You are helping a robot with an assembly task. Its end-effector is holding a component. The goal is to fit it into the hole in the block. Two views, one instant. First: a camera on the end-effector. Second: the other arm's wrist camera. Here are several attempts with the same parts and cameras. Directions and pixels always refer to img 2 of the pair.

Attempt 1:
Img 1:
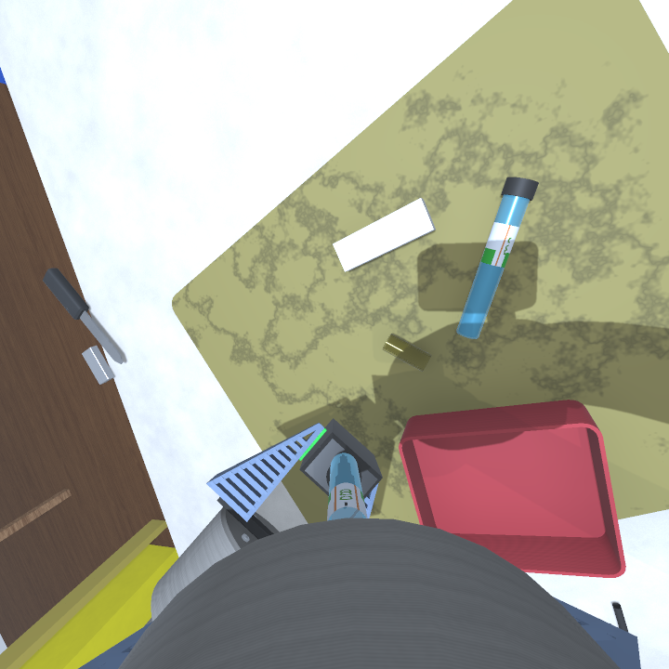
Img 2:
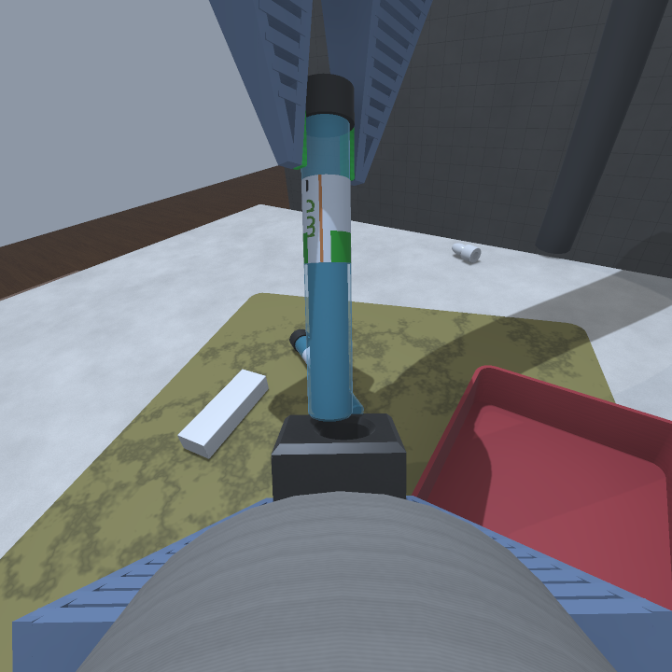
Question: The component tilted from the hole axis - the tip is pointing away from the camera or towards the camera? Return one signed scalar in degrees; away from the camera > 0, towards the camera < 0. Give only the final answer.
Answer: 0

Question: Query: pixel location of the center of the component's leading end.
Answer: (330, 414)

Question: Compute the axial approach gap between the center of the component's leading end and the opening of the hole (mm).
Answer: 3

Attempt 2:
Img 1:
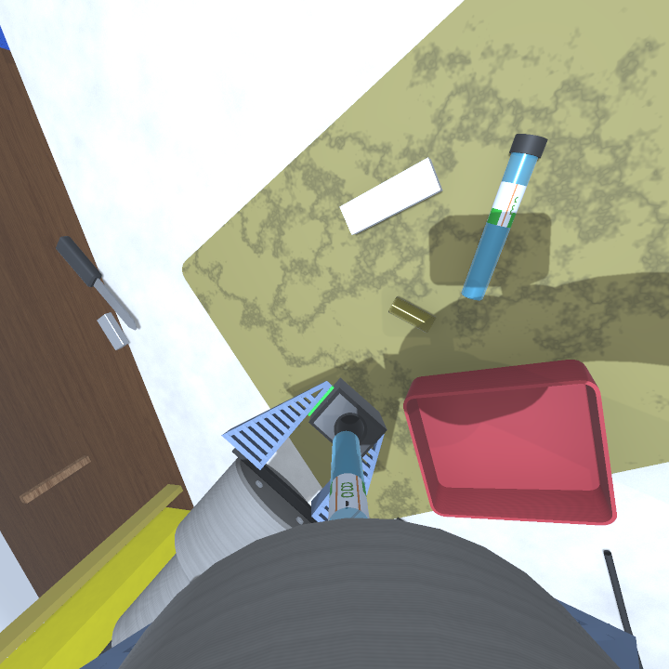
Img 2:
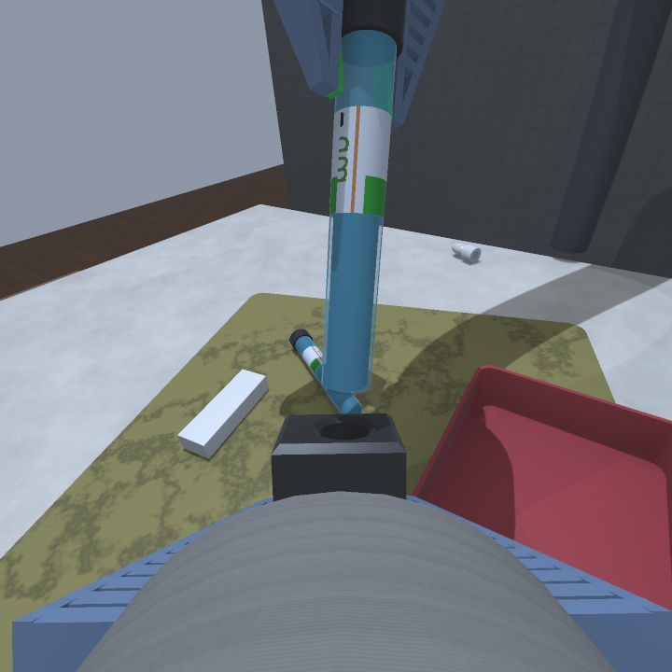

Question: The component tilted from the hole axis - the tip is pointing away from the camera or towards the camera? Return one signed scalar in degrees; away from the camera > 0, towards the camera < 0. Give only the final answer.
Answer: 4

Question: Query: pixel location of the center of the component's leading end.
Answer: (345, 386)

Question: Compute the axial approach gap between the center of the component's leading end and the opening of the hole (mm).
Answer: 15
